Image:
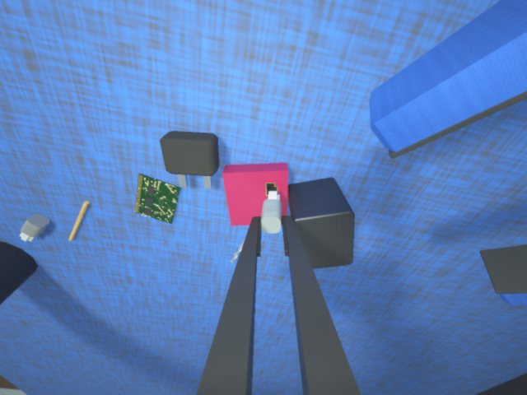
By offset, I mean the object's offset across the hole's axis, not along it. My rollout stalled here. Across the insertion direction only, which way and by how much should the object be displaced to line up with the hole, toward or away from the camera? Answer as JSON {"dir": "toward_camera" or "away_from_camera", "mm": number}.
{"dir": "toward_camera", "mm": 2.0}

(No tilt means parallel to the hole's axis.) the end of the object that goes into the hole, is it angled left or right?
right

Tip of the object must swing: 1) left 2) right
1

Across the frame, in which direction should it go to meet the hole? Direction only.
left
